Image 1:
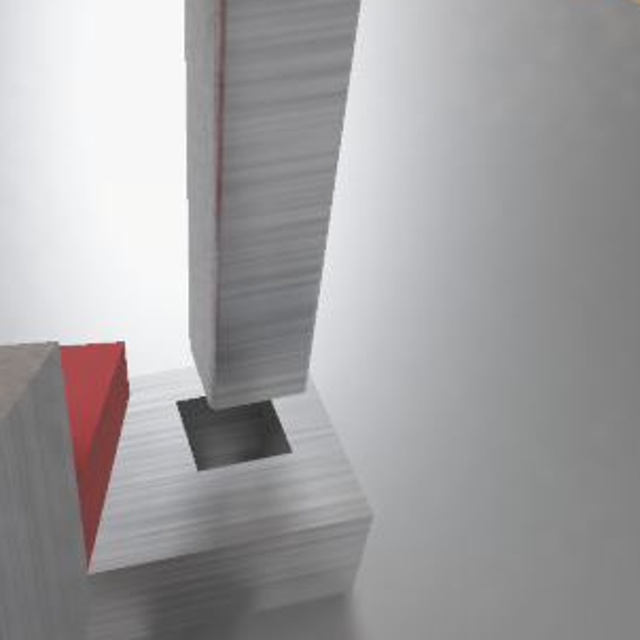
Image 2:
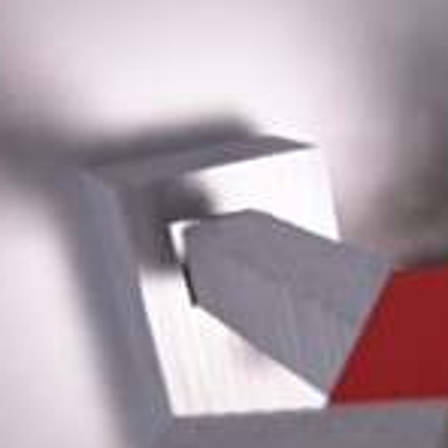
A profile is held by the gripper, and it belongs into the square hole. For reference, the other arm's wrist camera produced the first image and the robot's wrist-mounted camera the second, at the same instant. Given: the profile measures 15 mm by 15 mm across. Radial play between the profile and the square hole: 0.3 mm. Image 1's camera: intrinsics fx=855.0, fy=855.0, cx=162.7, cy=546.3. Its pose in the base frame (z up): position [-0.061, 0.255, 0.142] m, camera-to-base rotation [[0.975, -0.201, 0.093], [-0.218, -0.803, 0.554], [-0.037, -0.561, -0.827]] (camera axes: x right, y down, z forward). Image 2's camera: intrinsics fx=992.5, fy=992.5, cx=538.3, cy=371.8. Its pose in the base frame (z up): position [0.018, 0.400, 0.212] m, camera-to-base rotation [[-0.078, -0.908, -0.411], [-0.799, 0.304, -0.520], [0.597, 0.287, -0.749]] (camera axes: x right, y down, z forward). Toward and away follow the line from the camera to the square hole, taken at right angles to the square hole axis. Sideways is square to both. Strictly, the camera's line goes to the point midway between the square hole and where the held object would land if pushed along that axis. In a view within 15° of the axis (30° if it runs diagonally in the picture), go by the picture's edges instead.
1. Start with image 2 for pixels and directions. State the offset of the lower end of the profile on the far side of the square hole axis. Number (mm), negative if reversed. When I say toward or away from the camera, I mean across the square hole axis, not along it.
-3.0

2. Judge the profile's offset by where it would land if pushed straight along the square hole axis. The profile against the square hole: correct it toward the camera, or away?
away

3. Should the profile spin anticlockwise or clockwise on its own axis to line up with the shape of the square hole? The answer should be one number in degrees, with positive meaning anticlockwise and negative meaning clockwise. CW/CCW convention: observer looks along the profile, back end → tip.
0

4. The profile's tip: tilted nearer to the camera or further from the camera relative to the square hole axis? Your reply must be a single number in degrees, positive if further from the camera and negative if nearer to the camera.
0
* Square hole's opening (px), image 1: (232, 426)
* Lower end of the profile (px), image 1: (246, 367)
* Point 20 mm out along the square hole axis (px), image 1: (236, 332)
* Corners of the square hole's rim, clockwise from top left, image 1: (175, 401), (265, 384), (292, 452), (197, 471)
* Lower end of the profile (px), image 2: (232, 259)
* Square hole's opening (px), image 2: (223, 257)
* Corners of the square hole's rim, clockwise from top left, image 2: (170, 225), (255, 205), (271, 286), (190, 309)
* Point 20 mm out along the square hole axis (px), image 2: (266, 281)
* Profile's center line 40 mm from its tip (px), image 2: (336, 316)
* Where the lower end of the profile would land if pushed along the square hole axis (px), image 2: (210, 247)
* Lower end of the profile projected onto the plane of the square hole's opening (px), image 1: (243, 415)
